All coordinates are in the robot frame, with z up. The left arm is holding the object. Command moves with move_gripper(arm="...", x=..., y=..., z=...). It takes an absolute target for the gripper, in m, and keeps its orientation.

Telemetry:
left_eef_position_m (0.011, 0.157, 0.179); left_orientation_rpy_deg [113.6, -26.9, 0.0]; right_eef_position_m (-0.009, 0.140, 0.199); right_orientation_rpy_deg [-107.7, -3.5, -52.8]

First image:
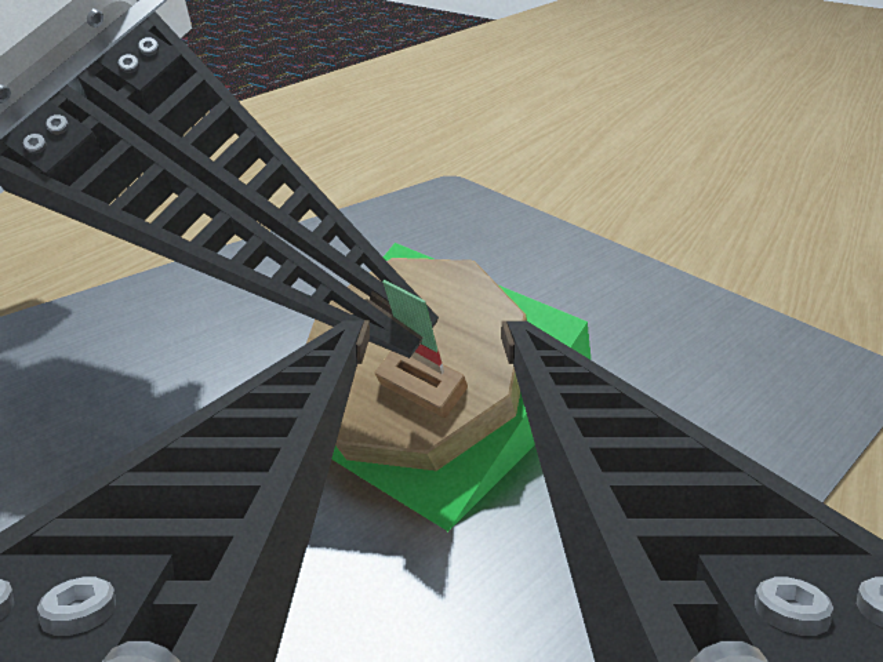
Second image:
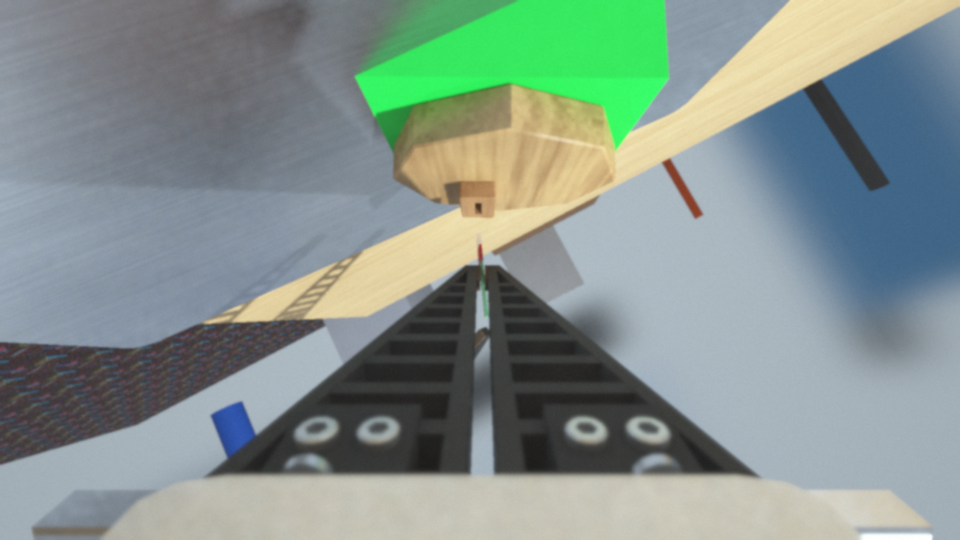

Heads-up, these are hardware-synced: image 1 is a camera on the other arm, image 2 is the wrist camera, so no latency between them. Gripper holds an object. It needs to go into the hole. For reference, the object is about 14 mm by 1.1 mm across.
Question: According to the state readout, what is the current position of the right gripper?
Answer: (-0.009, 0.140, 0.199)
